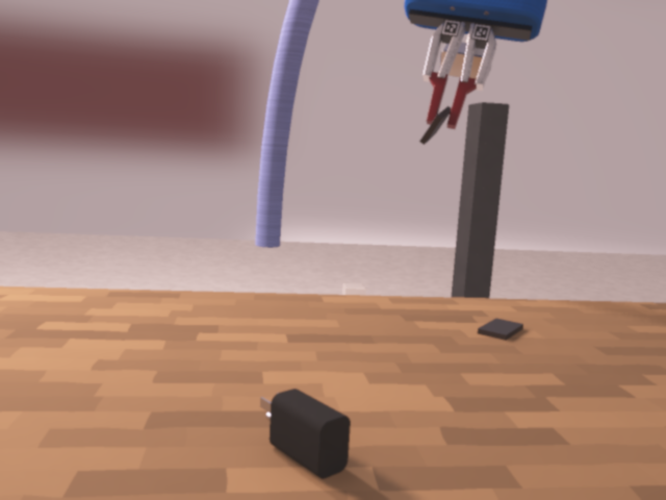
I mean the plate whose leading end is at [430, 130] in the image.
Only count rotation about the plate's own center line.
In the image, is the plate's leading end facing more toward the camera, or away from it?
Toward
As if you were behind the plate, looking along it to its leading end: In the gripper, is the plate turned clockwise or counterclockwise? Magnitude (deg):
24.3° counterclockwise
